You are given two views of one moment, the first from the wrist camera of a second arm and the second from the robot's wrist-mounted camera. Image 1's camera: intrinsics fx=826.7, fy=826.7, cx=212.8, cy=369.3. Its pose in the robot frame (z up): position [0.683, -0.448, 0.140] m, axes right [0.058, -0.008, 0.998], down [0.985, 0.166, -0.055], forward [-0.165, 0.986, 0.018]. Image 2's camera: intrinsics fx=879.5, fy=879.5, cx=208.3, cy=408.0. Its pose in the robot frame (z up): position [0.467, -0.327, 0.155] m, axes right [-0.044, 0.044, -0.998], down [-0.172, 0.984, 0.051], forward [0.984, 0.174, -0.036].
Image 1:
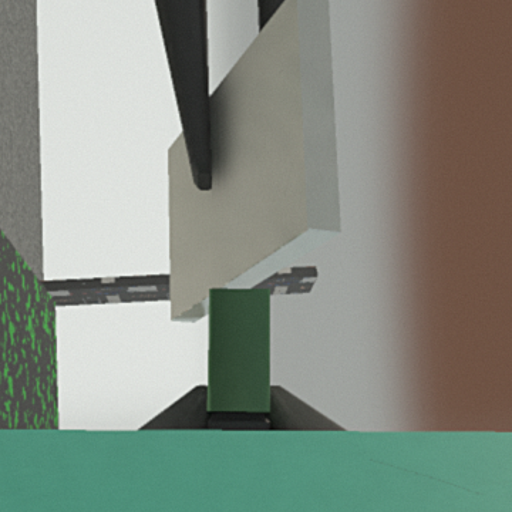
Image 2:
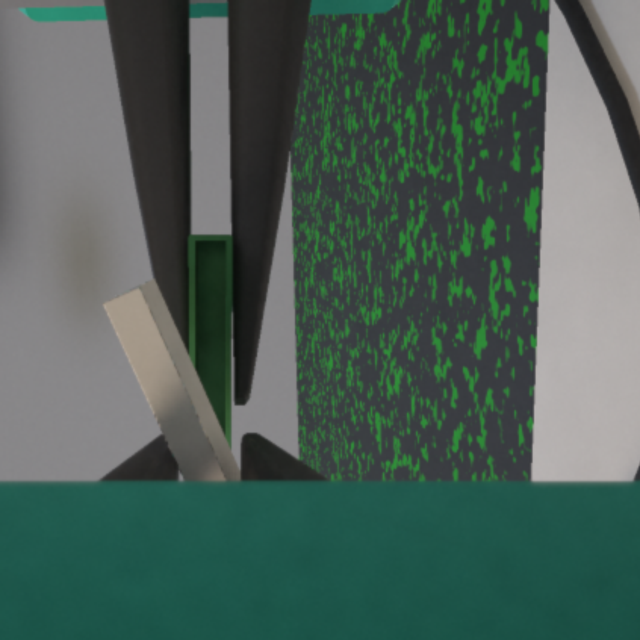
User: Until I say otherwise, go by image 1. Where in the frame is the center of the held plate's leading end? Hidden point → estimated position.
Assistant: [240, 285]

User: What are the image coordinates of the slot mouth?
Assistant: [240, 337]

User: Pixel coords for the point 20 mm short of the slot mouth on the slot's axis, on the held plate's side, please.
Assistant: [241, 235]

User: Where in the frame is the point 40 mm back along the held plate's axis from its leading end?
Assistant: [234, 96]

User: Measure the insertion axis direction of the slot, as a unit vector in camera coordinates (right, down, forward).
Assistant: [-0.01, 0.99, -0.17]

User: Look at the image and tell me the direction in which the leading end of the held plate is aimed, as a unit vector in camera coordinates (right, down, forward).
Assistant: [0.02, 0.99, -0.17]

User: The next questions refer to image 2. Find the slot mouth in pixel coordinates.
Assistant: [210, 402]

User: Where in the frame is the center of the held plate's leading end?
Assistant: [209, 439]

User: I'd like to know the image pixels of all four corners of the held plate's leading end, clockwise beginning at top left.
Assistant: [125, 291], [154, 278], [288, 578], [261, 590]

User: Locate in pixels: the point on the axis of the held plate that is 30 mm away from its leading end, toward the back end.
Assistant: [211, 476]

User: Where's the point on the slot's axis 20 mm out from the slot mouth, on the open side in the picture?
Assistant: [207, 419]

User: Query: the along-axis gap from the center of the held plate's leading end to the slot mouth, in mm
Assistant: 11.7 mm

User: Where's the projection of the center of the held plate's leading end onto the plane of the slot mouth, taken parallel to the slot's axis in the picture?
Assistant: [211, 427]

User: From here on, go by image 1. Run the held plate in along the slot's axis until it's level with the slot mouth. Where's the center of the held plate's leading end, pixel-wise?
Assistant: [239, 343]

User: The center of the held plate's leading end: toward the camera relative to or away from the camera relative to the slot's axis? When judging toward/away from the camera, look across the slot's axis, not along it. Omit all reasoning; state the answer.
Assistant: away

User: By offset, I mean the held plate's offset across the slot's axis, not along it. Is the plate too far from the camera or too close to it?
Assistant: Too far from the camera, by 5.6 mm.

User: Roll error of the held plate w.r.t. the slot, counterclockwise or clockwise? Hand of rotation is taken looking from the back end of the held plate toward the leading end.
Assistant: counterclockwise

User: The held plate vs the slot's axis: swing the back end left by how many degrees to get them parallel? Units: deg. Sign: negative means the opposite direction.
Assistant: -2.3

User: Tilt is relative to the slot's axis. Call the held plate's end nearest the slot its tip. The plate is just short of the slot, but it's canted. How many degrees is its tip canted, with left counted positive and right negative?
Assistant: -2.3°

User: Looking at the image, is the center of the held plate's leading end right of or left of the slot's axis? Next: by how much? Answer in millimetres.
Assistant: left, 0.2 mm

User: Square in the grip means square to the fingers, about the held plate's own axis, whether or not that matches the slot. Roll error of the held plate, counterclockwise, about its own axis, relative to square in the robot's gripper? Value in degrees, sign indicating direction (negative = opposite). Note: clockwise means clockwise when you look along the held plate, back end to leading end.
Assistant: 23.9

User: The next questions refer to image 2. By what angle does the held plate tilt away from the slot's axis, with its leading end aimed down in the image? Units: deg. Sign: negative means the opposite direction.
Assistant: 0.1
